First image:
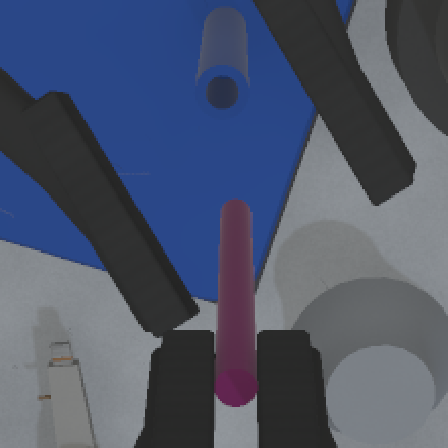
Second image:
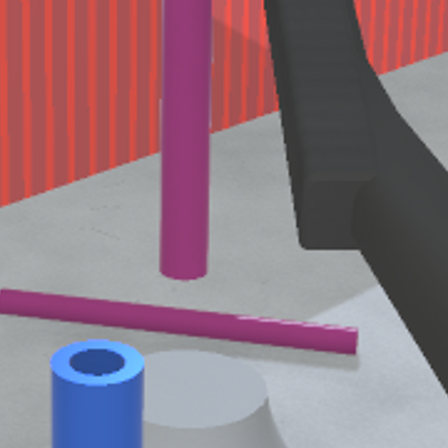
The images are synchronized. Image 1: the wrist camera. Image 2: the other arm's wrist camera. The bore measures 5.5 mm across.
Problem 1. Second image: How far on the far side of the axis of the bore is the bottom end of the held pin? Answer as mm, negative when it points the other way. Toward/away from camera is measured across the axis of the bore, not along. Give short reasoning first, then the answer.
The second image: tip at x=183, y=270, bore at x=97, y=361
The first image: tip at x=235, y=213, bore at x=222, y=92
Let g be the gap along the axis, d the offset away from the second image's camera, and s the offset to the right in the second image
s ≈ 8.8 mm
In the second image it looks 9.7 mm out along the axis: 0.88 g + 0.47 d - 0.01 s = 9.7
In the first image it looks 20.1 mm out along the axis: 0.21 g + 0.81 d + 0.55 s = 20.1
Solving: g = 1.2 mm, d = 18.5 mm
So: 18.5

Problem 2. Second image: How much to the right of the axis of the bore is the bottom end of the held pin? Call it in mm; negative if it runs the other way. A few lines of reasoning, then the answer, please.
Tip at x=183, y=270, bore at x=97, y=361
Gap along the axis ≈ 1.3 mm
Pushed straight in, it lands at x=183, y=281
Its miss has a component of 85.5 px right
Scale that way ≈ 9.75 px/mm
Offset = 85.5 / 9.75 = 8.8 mm
So: 8.8
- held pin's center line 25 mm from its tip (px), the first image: x=235, y=261
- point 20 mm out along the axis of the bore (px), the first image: x=220, y=120
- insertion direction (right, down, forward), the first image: [0.00, -0.43, 0.90]
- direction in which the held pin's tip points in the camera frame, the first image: [0.00, -0.43, 0.90]
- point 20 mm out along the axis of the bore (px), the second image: x=97, y=170
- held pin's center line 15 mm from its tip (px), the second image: x=185, y=139
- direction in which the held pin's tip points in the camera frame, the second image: [0.00, 0.96, 0.28]
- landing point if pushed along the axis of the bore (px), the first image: x=235, y=211
